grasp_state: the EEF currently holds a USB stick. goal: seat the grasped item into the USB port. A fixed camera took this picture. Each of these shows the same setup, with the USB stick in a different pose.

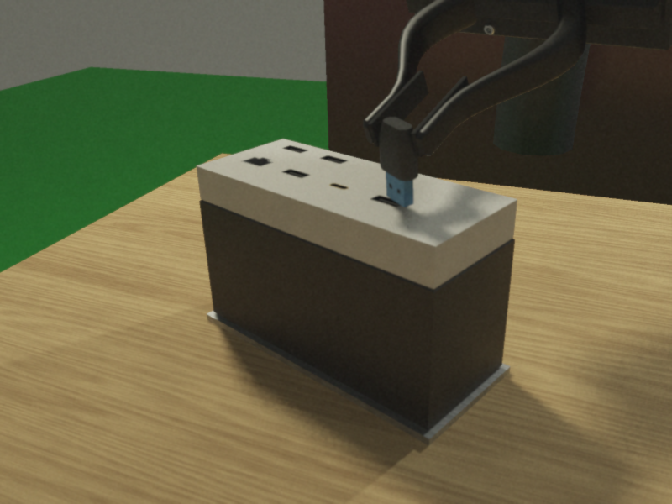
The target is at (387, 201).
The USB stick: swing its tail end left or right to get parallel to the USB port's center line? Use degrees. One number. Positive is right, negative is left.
+3
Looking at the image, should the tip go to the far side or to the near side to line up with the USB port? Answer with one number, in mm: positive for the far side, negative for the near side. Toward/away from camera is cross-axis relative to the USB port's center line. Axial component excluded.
+5
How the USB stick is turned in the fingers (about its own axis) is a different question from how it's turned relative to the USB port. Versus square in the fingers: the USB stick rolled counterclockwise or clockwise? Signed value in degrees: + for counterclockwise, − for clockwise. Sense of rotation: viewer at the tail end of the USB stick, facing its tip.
-17
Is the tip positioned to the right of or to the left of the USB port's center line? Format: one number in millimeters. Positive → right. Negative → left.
+5
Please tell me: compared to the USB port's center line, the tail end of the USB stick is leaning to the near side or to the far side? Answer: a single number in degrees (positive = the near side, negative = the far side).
+7
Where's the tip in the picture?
(399, 200)
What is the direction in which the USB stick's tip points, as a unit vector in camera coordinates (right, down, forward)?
[0.08, 0.83, 0.55]
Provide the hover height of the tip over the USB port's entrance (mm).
3 mm

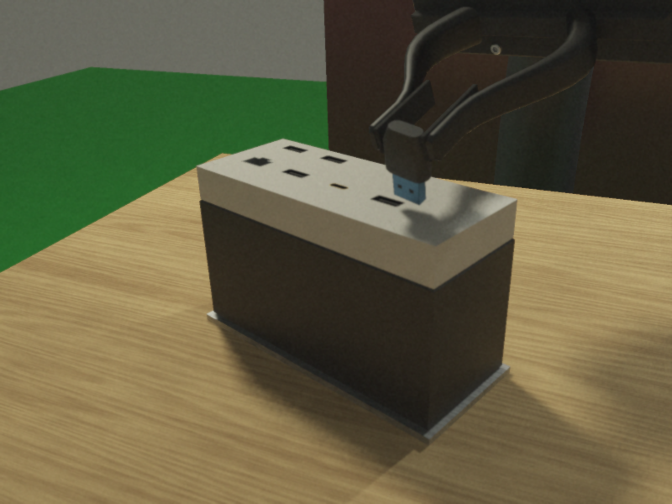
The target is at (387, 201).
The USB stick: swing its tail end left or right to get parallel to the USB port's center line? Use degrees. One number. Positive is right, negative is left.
+4
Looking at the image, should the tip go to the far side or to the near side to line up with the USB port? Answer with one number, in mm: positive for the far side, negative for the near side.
+8
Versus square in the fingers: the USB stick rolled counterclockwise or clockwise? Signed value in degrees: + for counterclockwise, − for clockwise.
-1
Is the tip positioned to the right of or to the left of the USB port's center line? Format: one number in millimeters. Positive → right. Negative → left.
+9
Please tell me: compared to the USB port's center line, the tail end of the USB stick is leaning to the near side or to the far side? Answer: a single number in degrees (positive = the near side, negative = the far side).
+20
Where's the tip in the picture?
(409, 197)
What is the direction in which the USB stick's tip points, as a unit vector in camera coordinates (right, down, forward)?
[0.13, 0.69, 0.71]
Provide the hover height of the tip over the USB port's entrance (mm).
5 mm

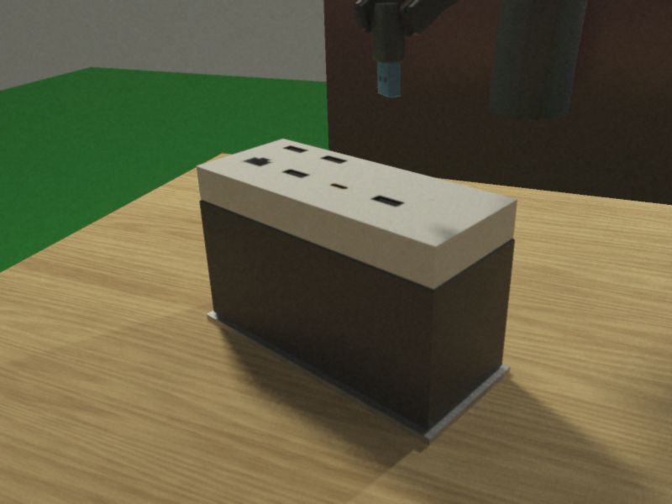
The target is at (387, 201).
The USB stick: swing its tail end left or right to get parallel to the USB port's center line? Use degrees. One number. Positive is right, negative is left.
+2
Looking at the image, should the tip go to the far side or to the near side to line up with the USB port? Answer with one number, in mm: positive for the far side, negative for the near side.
-2
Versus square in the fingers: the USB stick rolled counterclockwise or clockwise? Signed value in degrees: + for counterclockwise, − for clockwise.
-31
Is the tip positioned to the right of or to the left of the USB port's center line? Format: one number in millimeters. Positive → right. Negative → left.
0
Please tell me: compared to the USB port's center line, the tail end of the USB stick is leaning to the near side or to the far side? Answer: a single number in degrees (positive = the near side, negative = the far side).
-4
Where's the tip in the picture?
(388, 94)
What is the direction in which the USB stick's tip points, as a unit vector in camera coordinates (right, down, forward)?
[0.05, 0.92, 0.38]
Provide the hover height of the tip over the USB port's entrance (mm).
41 mm

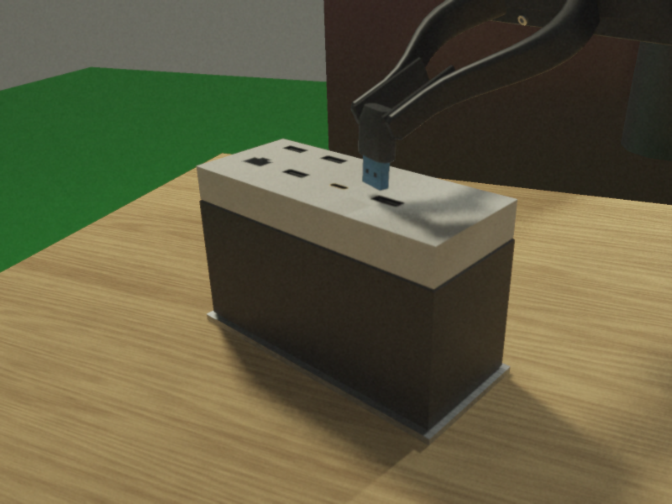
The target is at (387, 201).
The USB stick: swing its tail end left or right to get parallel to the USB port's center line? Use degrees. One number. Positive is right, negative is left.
-2
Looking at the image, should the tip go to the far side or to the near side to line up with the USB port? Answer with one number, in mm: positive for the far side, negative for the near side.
-5
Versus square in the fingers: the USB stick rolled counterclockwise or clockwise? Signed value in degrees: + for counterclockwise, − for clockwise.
+4
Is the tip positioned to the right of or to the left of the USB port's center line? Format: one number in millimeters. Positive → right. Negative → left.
-5
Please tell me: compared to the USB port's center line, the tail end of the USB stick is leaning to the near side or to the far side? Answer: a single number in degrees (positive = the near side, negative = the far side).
+1
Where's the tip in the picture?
(375, 185)
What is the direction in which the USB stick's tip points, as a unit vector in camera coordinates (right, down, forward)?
[-0.01, 0.89, 0.46]
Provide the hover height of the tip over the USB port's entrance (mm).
4 mm

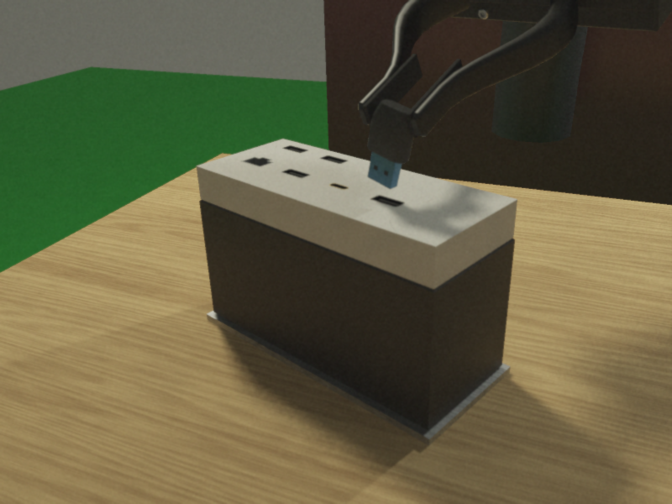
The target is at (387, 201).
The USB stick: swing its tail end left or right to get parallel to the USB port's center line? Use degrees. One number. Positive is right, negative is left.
-10
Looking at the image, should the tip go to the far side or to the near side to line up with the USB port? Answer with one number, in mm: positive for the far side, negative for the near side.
-3
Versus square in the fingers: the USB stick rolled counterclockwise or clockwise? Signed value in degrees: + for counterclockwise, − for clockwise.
0
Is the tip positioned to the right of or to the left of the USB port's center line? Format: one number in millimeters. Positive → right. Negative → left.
-2
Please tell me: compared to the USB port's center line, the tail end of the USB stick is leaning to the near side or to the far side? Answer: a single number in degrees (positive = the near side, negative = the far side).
+7
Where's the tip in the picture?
(382, 182)
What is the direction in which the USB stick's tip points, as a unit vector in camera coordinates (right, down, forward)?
[-0.14, 0.82, 0.55]
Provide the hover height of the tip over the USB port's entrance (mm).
7 mm

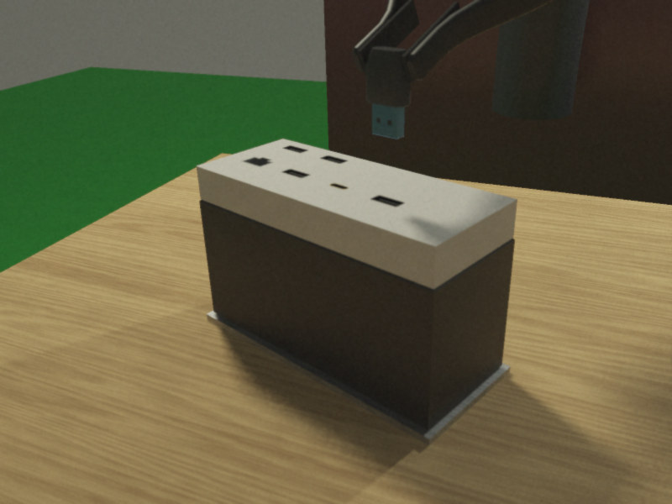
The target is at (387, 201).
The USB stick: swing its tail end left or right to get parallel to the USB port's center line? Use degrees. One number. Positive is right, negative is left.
0
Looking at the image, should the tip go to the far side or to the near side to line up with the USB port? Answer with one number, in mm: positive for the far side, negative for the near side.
0
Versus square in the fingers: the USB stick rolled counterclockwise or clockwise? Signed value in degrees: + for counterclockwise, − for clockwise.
0
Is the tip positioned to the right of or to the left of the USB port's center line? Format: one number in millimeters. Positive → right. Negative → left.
0
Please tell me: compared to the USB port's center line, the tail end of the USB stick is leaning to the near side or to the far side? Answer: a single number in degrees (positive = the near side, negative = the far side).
0
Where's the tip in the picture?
(387, 135)
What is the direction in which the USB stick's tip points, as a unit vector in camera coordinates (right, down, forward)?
[0.03, 0.90, 0.44]
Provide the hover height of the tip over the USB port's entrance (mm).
26 mm

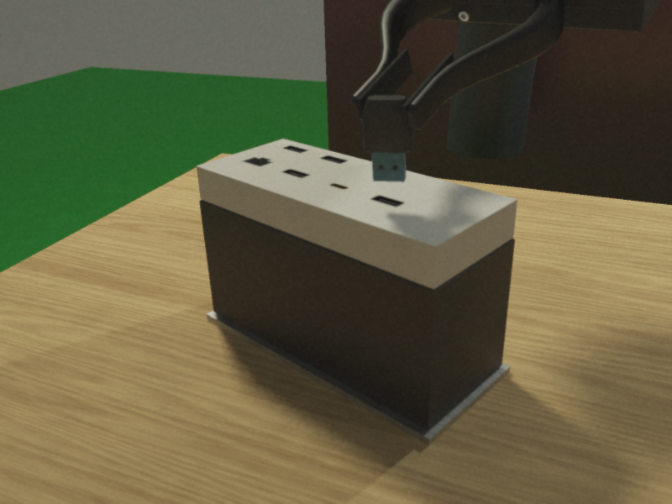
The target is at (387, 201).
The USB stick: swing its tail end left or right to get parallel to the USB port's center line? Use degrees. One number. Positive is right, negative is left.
+2
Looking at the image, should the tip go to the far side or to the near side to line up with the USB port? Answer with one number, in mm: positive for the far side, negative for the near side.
+6
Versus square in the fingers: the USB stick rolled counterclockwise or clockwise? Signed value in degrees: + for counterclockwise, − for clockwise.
+24
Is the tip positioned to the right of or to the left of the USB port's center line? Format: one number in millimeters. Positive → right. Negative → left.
+1
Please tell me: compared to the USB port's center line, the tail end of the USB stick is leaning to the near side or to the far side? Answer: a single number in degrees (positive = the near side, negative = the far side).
+3
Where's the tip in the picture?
(389, 179)
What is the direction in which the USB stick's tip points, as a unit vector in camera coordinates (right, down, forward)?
[0.07, 0.87, 0.49]
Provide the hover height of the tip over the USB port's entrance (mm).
11 mm

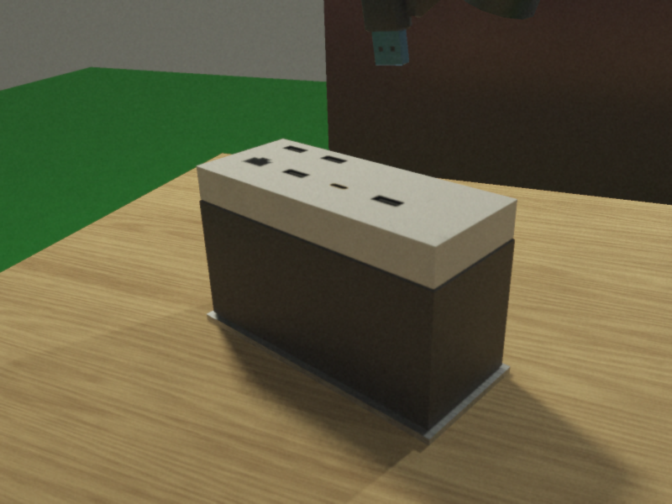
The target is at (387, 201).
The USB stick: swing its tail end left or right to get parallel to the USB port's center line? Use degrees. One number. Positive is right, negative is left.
+7
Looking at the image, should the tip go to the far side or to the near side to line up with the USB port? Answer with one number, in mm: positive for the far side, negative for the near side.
-2
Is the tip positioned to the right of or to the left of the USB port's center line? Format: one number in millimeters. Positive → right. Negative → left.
+1
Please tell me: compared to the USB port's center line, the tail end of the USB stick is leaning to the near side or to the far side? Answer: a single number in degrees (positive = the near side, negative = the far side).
+1
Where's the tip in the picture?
(392, 63)
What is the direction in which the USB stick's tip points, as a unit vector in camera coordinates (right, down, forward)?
[0.15, 0.88, 0.45]
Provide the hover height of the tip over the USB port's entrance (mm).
52 mm
